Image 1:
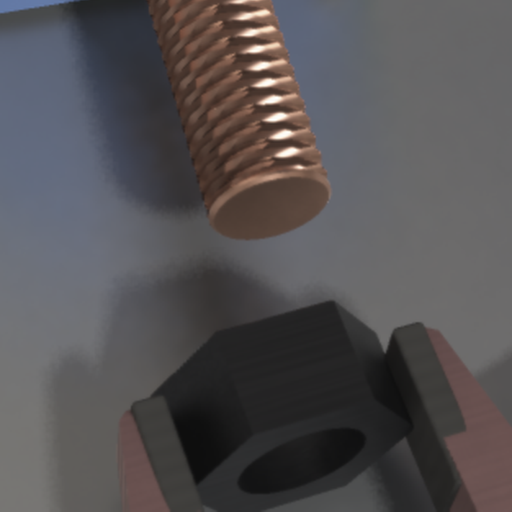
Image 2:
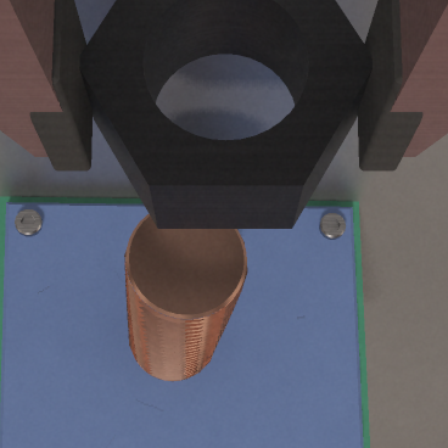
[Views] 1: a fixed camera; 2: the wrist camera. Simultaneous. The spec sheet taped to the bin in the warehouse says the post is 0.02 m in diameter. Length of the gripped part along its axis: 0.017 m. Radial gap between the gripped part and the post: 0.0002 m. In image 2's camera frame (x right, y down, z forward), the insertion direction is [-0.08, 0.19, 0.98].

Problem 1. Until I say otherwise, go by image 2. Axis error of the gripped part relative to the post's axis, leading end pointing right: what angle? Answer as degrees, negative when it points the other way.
5
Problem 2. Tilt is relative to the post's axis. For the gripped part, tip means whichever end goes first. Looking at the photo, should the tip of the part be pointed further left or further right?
It should be pointed further left.
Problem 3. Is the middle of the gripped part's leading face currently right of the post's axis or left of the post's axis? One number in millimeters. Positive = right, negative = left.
1.6
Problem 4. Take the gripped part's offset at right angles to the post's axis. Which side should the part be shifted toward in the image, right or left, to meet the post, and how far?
Left, 1.6 mm
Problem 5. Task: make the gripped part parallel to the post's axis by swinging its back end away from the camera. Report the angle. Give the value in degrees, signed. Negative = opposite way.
1
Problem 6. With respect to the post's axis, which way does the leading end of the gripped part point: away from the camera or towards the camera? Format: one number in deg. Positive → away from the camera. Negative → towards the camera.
1
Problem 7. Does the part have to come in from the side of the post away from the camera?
Yes
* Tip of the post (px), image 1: (271, 209)
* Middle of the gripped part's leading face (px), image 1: (264, 362)
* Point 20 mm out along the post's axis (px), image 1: (306, 324)
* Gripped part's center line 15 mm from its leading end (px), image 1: (297, 449)
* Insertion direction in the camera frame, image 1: [-0.25, -0.83, 0.50]
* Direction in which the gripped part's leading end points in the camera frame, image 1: [-0.33, -0.81, 0.49]
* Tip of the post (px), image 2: (186, 258)
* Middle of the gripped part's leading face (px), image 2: (224, 120)
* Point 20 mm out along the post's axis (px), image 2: (194, 217)
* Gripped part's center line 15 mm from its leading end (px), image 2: (225, 69)
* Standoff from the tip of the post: 17.9 mm
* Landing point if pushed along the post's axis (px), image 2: (214, 168)
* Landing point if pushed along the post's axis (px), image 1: (235, 262)
